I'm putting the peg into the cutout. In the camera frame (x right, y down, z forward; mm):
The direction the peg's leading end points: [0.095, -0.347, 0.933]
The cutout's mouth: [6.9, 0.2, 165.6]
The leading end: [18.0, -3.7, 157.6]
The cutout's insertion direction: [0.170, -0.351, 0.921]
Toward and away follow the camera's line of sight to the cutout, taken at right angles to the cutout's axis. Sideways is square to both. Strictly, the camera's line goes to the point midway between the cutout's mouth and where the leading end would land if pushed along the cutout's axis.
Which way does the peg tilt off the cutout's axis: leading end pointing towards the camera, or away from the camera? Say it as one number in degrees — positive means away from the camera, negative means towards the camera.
1
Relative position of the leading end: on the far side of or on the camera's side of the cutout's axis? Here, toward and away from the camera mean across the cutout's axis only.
camera's side
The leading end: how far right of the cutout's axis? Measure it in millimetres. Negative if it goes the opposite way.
10
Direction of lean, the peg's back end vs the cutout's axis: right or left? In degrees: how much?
right, 4°
